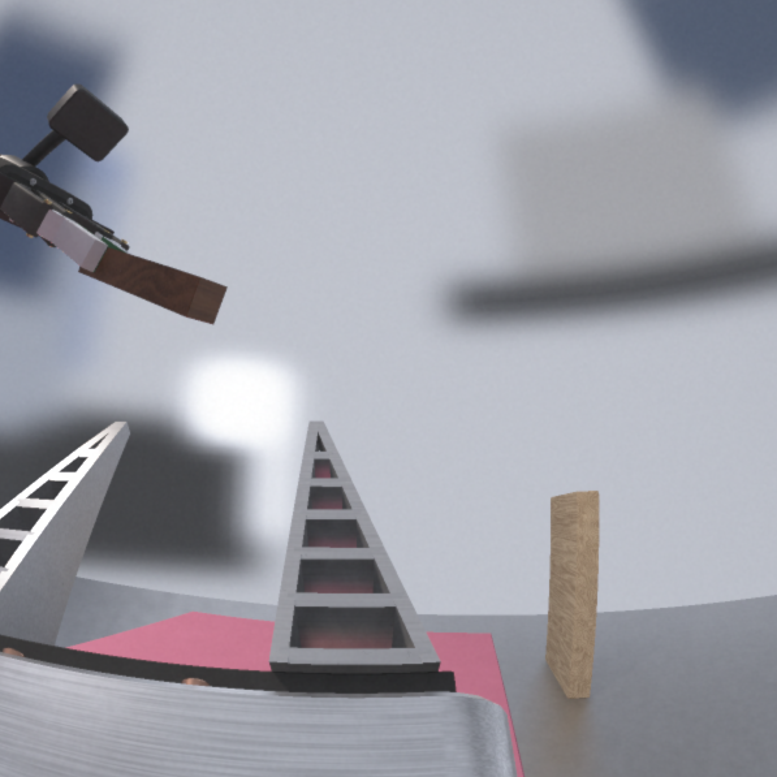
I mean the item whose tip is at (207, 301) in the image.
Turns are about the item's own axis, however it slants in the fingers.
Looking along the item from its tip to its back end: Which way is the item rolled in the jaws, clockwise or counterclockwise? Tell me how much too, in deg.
Counterclockwise, 6.5°

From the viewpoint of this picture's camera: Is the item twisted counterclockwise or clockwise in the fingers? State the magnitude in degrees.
Counterclockwise, 6.5°
